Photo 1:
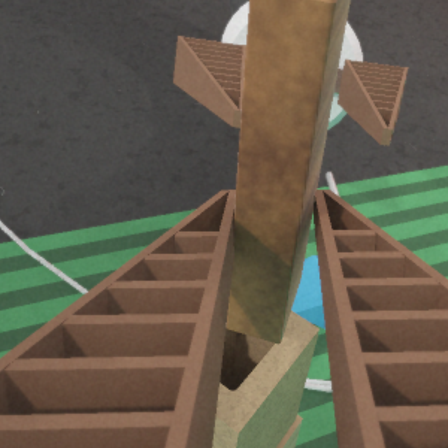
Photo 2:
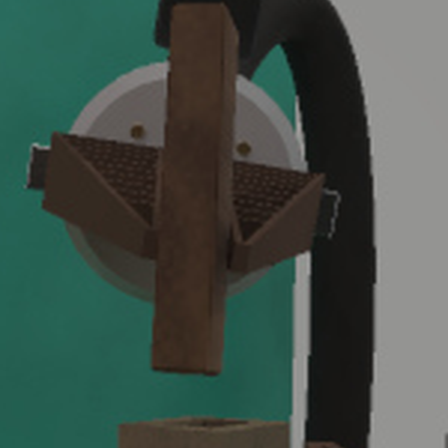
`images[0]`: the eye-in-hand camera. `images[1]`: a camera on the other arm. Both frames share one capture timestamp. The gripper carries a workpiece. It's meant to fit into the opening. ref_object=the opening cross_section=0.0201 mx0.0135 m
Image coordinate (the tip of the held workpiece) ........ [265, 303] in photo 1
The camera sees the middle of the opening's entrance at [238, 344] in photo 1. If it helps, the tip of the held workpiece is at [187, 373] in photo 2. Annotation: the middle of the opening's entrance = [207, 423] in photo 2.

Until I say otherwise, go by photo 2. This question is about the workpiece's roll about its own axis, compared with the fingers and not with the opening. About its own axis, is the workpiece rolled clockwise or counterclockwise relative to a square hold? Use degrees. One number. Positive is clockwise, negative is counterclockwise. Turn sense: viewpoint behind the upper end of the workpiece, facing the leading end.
16
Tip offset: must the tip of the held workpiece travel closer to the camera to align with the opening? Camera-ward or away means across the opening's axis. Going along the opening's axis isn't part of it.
no
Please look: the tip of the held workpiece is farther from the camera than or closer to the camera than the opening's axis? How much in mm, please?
3.7 mm closer
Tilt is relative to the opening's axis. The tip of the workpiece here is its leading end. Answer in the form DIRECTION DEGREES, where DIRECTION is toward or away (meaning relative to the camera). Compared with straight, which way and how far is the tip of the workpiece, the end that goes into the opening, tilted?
toward 3
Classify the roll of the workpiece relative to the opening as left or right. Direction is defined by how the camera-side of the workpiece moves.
right
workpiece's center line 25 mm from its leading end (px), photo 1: [274, 228]
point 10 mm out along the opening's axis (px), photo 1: [242, 317]
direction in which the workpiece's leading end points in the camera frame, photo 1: [-0.12, 0.82, 0.56]
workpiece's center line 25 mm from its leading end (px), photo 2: [193, 261]
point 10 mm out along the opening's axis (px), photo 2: [208, 378]
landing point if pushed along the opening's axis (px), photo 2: [185, 424]
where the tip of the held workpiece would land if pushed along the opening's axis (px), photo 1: [259, 334]
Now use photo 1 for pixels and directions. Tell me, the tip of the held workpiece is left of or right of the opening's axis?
right
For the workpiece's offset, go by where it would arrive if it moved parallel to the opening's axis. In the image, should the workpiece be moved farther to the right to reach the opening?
No
